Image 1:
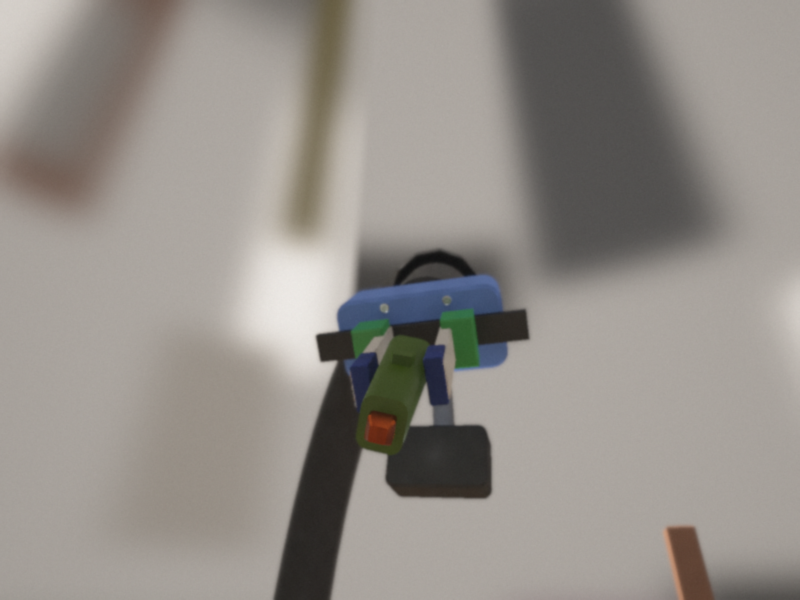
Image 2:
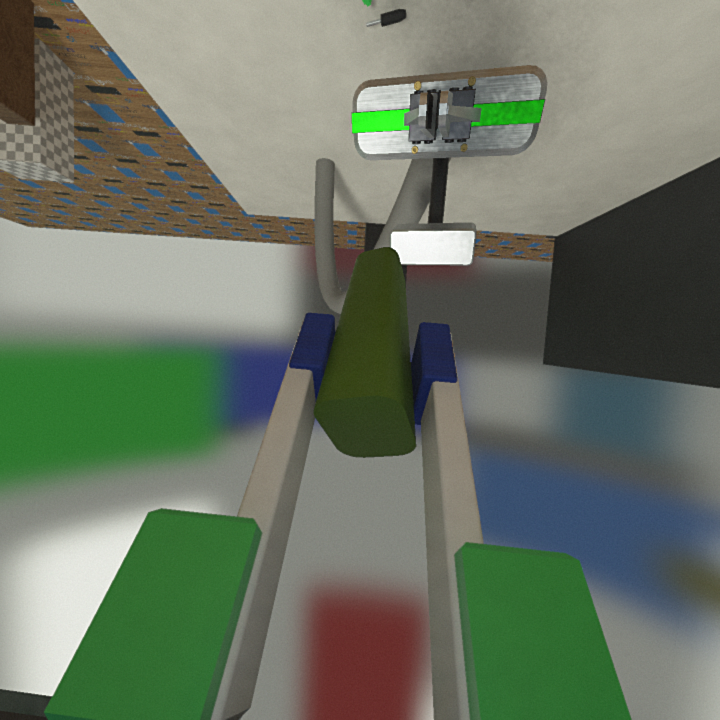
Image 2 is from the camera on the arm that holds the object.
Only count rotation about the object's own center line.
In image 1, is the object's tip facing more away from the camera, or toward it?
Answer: toward

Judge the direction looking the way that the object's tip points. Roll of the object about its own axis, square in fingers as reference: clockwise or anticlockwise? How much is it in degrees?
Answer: 19° anticlockwise

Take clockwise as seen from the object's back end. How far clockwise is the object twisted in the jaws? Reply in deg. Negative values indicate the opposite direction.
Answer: -19

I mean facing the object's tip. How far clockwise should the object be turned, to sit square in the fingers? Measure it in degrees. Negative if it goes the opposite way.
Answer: -19

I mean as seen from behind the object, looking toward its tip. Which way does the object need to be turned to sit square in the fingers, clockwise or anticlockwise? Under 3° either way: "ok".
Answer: clockwise
